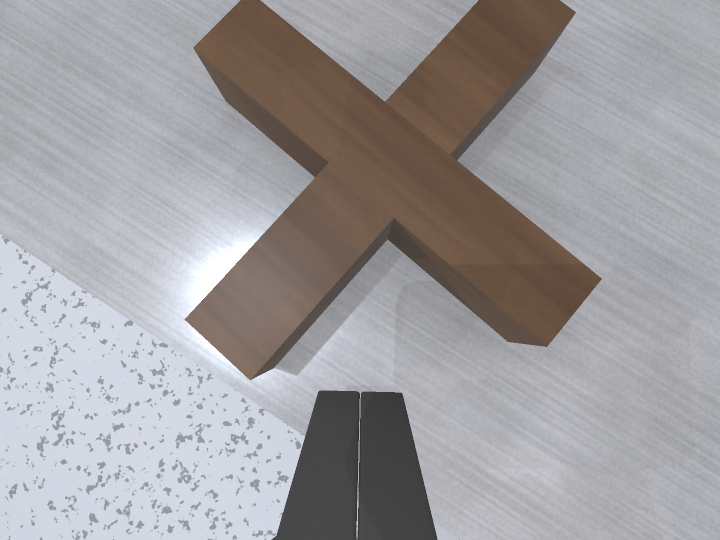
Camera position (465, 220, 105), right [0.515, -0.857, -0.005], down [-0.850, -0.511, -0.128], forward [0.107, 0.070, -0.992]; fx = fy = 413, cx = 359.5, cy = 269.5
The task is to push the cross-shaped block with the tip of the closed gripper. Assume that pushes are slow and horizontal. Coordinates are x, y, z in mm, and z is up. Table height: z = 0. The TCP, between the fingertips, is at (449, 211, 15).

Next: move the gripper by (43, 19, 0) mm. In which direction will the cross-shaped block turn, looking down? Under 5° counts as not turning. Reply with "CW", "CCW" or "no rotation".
no rotation
